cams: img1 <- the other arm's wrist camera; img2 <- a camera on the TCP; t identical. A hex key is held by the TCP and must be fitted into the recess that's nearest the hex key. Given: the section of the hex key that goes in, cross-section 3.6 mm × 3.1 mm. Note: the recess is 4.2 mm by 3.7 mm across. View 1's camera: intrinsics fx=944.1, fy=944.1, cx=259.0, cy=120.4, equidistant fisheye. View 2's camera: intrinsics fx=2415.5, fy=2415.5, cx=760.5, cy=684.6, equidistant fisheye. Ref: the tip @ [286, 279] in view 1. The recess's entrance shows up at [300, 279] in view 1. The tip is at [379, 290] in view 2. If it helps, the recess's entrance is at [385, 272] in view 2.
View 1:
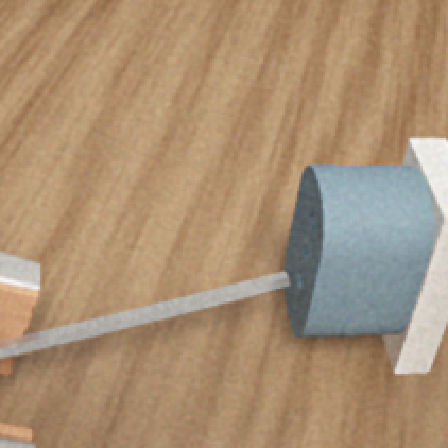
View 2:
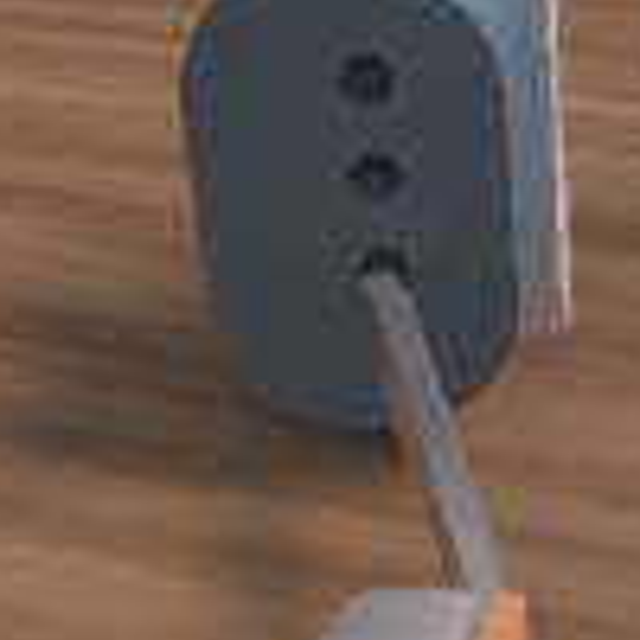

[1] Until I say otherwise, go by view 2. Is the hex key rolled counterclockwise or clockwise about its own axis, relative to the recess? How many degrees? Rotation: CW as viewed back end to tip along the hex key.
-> Hard to tell from this view: somewhere between 7° clockwise and 28° counterclockwise. A closer look or another angle would help.
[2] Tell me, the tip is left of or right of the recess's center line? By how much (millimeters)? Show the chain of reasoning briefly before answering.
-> Tip at [379, 290], recess at [385, 272]
Gap along the axis ≈ 2.8 mm
Pushed straight in, it lands at [384, 271]
Its miss has a component of 1.4 px left
Scale that way ≈ 14.1 px/mm
Offset = 1.4 / 14.1 = 0.1 mm
=> 0.1 mm left
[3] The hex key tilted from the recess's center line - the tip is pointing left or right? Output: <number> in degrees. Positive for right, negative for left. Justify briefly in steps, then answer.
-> Tip at [379, 290]
30 mm back along its center line: [464, 542]
If it were straight, that would be at [314, 544]
The difference has a component of 145.2 px right
At about 16.7 px/mm, that's 145.2 / 16.7 = 8.7 mm
Its back end leans asin(8.7 / 30) = 17° that way, so its tip points left
=> -17
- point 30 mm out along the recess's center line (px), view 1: [148, 280]
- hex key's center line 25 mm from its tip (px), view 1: [168, 310]
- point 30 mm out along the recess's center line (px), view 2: [322, 518]
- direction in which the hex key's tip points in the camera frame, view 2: [-0.29, -0.63, 0.72]
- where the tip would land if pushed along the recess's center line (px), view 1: [300, 279]
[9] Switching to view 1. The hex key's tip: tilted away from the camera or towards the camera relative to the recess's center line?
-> away
